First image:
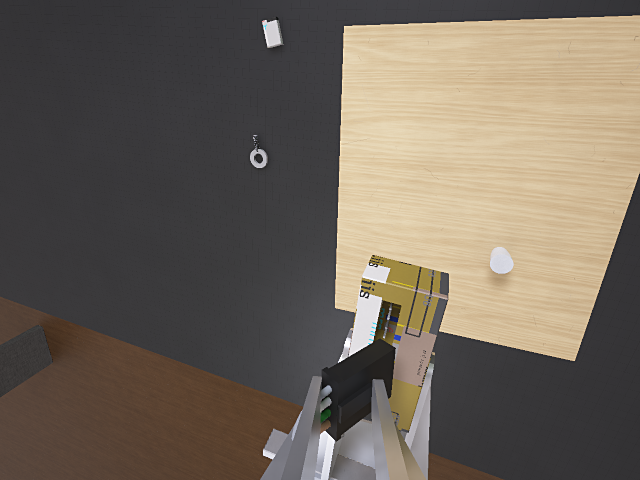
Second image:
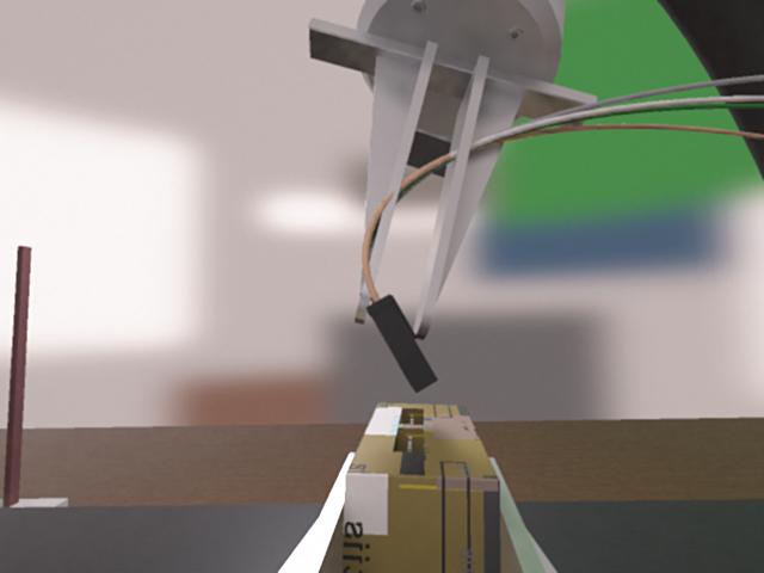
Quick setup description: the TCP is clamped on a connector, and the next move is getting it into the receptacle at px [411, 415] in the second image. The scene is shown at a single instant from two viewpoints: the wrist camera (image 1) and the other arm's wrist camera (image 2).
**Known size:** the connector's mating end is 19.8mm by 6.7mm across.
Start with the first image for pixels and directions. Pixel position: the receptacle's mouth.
x=386, y=325
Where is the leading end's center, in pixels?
x=386, y=367
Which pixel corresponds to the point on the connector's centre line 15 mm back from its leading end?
x=354, y=388
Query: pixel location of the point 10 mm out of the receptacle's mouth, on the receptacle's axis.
x=381, y=343
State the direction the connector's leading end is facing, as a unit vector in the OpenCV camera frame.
[0.75, -0.20, 0.63]
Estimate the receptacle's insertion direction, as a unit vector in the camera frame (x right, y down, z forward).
[0.31, -0.35, 0.88]
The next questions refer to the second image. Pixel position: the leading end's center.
x=422, y=382
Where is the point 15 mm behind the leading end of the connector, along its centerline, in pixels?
x=396, y=336
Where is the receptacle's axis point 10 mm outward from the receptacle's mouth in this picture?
x=412, y=381
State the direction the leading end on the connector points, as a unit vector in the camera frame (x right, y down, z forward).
[0.50, 0.86, -0.10]
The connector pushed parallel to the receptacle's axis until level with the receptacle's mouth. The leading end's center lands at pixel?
x=422, y=423
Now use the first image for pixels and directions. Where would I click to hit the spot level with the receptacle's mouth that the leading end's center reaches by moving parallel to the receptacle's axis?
x=391, y=346
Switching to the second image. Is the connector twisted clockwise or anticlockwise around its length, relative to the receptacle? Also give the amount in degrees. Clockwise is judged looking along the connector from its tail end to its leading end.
Anticlockwise, 7.4°
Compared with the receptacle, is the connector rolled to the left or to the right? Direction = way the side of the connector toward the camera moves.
Right
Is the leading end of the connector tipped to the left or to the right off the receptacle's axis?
Right
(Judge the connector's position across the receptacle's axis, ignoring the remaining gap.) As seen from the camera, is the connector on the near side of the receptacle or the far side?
near
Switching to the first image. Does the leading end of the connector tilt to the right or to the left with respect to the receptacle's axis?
Right
